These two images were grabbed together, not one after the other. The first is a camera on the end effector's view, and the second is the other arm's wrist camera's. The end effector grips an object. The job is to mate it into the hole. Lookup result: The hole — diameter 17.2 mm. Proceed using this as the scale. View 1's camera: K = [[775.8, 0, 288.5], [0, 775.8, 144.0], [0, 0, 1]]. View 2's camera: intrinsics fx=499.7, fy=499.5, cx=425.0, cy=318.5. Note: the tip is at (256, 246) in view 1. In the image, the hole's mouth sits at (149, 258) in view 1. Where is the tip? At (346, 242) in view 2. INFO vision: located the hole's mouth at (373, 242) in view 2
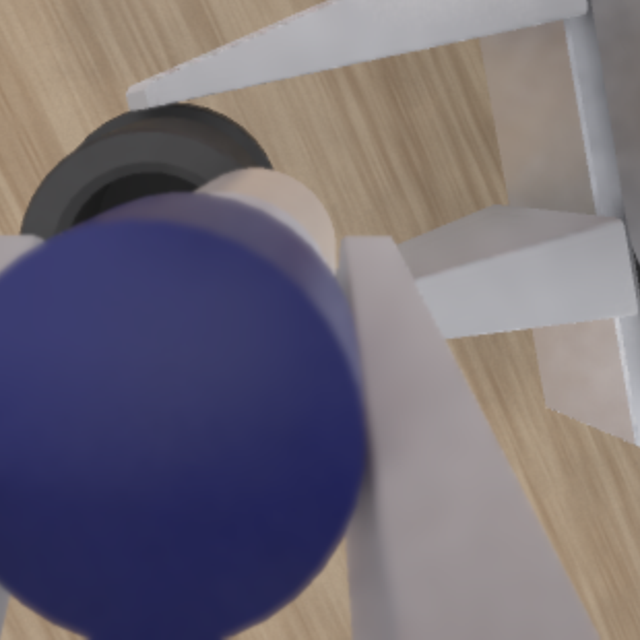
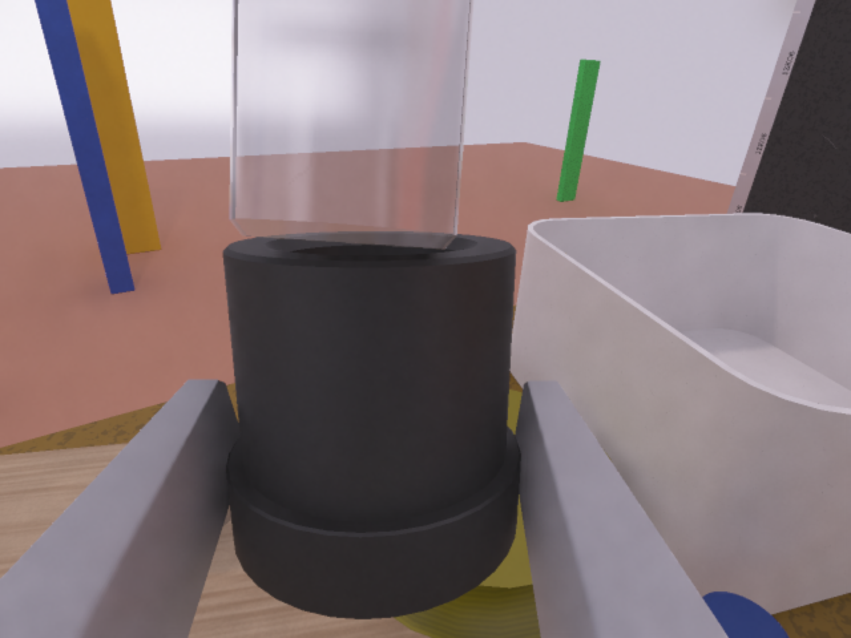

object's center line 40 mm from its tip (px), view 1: (165, 401)
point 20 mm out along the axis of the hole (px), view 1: (117, 321)
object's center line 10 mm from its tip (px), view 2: (353, 97)
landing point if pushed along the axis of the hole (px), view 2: (347, 257)
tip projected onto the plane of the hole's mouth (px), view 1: (256, 244)

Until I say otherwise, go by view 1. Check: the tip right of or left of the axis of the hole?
right

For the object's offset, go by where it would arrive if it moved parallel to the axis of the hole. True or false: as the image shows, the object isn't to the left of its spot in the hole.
True

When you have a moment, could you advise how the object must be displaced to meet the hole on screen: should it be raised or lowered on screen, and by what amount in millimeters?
Lowered, 1.3 mm

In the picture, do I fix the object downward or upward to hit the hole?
Fix it downward in the picture.

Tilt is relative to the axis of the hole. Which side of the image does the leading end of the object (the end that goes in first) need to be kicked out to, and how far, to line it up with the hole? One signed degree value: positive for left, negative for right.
7.3°

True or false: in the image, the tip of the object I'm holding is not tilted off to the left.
True

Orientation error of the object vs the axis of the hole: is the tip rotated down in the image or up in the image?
down

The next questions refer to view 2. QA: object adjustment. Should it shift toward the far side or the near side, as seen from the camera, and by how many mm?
Far side, 10.5 mm

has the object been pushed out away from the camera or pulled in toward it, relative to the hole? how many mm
pulled in toward the camera, 10.5 mm

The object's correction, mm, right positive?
2.2 mm
